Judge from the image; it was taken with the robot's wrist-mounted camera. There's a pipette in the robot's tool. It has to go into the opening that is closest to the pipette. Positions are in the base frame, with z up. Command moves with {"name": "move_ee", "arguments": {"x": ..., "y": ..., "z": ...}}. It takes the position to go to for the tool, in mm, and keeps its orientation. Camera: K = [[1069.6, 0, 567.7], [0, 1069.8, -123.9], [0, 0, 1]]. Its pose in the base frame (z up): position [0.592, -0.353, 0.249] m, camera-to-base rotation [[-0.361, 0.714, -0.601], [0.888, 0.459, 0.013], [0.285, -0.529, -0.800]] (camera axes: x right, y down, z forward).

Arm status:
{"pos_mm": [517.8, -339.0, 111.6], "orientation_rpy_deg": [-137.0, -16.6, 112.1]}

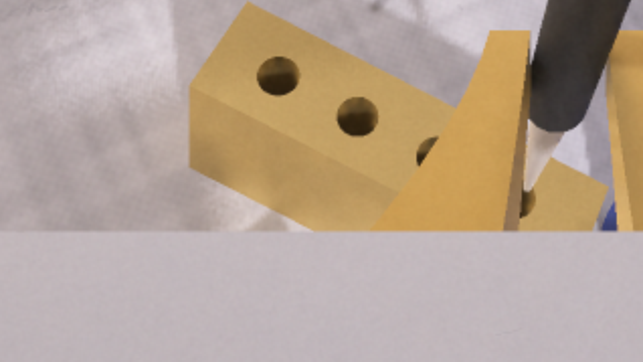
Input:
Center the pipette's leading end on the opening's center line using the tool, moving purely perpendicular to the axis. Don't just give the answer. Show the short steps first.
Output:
Now at [517.8, -339.0, 111.6]
Move by [-1.7, 0.0, 0.0]
x: 517.8 - 1.7 = 516.1
y: -339.0 + 0.0 = -339.0
z: 111.6 + 0.0 = 111.6
=> {"name": "move_ee", "arguments": {"x": 516.1, "y": -339.0, "z": 111.6}}
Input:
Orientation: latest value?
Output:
[-137.0, -16.6, 112.1]
